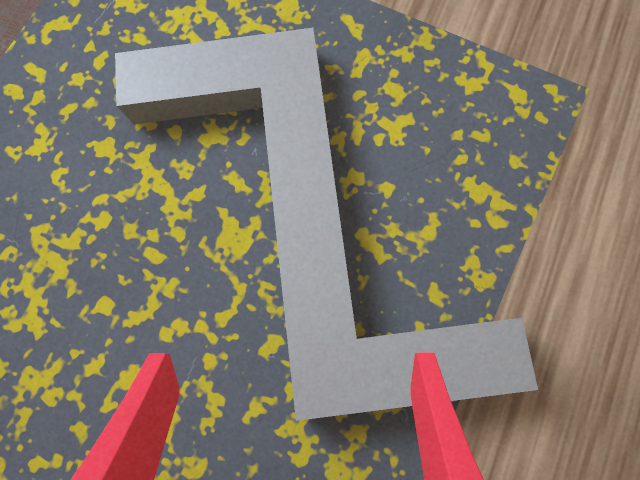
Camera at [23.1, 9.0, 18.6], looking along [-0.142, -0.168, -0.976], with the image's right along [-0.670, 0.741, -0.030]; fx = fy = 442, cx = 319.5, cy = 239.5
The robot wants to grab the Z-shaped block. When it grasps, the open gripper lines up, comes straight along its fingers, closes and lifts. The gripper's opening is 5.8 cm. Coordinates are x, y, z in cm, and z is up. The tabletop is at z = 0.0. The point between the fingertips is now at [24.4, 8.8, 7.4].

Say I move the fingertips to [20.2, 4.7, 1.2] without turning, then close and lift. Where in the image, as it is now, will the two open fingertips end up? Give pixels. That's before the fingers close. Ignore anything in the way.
[230, 212] and [372, 210]

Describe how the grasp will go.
It's held firmly, and lifts cleanly.

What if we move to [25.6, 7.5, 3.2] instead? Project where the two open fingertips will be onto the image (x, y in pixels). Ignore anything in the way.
[167, 364] and [338, 363]

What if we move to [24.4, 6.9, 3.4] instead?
[177, 324] and [348, 323]

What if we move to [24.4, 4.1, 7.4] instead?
[51, 245] and [271, 243]

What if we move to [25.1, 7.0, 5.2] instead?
[142, 342] and [336, 342]

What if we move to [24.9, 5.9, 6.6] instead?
[99, 309] and [311, 308]

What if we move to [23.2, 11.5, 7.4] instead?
[287, 413] and [533, 413]
